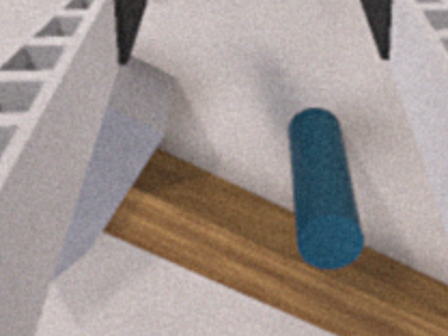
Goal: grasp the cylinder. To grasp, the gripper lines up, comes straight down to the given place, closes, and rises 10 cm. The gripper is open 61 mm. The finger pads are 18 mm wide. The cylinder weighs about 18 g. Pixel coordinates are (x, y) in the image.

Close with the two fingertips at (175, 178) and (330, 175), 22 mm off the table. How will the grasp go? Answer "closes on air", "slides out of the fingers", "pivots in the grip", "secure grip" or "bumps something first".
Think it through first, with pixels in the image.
Way in: a finger hits the cylinder at (344, 216).
Answer: bumps something first
